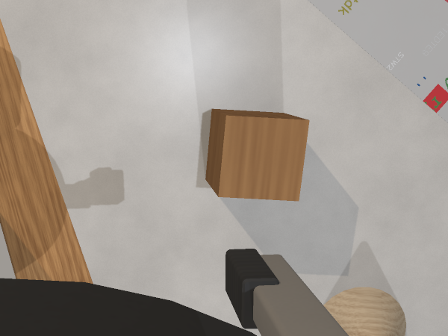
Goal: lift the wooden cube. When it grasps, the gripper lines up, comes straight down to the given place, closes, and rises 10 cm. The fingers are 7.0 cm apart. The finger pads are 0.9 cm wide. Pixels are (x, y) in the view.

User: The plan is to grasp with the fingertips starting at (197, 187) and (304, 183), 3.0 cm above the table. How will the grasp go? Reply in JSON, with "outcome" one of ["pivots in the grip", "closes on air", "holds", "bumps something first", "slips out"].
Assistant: {"outcome": "holds"}
